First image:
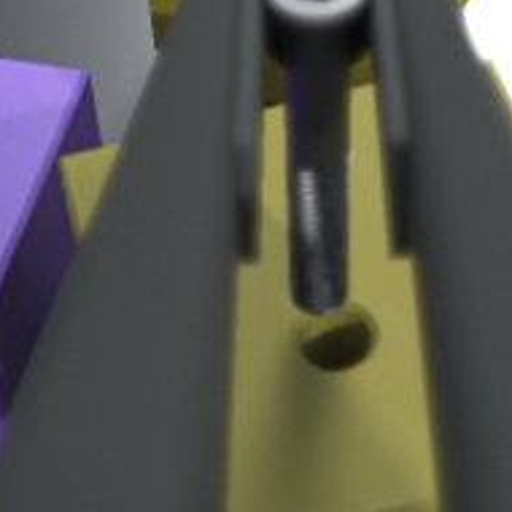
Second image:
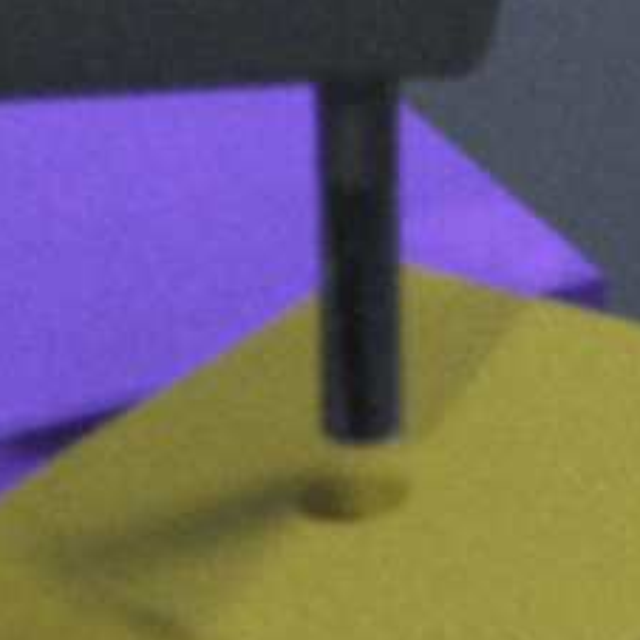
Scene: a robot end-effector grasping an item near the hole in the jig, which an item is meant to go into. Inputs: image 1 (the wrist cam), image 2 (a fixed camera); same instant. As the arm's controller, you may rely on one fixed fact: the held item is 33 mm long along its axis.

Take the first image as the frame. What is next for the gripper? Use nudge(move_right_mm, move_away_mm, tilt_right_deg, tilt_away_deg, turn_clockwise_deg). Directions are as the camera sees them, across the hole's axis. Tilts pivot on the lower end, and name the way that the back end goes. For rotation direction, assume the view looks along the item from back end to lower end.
nudge(1.2, -2.2, -1, -4, 0)
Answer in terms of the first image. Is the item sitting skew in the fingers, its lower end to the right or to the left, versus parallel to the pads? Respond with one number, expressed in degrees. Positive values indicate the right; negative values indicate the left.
-1
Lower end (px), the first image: (319, 294)
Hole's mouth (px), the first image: (334, 335)
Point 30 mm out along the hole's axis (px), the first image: (328, 82)
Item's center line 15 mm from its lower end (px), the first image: (318, 164)
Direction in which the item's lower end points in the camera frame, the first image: [0.02, 0.74, 0.67]
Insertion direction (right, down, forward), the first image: [0.03, 0.70, 0.72]
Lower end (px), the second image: (361, 429)
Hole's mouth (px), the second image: (347, 491)
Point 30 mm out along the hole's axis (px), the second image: (304, 12)
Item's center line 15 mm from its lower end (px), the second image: (358, 192)
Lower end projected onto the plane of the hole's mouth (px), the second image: (365, 471)
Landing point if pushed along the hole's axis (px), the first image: (319, 313)
